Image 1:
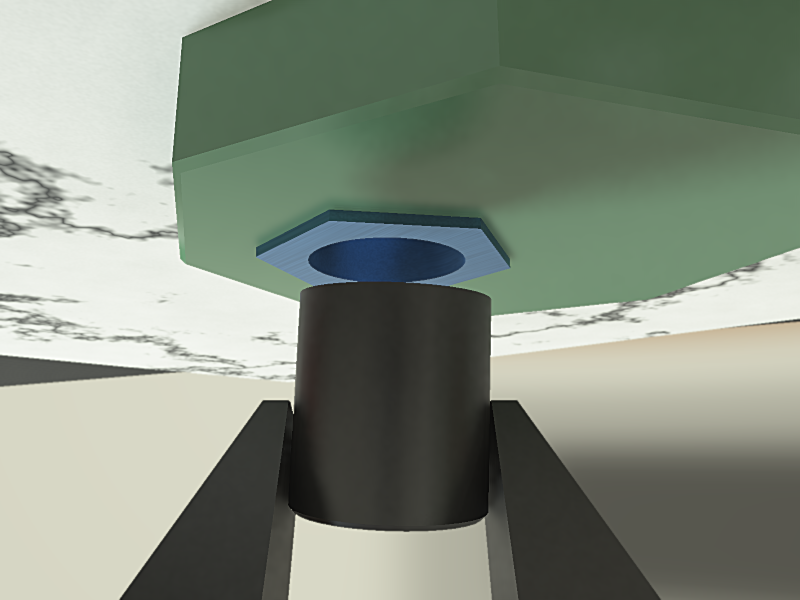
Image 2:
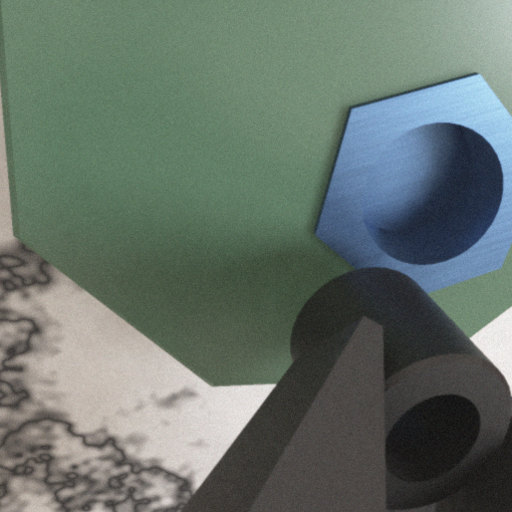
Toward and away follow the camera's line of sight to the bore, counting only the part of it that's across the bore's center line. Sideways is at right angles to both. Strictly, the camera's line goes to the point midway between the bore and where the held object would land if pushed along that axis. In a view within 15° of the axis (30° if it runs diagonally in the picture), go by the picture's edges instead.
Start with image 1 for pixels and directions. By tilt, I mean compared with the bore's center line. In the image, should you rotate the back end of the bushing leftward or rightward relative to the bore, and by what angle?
Rightward, 2°
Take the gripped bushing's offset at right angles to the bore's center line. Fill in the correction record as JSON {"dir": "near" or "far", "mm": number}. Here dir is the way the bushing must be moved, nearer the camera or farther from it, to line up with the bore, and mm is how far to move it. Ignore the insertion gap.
{"dir": "far", "mm": 25.6}
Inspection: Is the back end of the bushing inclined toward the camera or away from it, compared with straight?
The back end is inclined 5° away from the camera.
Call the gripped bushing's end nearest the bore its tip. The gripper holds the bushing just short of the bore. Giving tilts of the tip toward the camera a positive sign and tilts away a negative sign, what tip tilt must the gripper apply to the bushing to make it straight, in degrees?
-5°
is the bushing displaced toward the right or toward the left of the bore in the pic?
toward the right
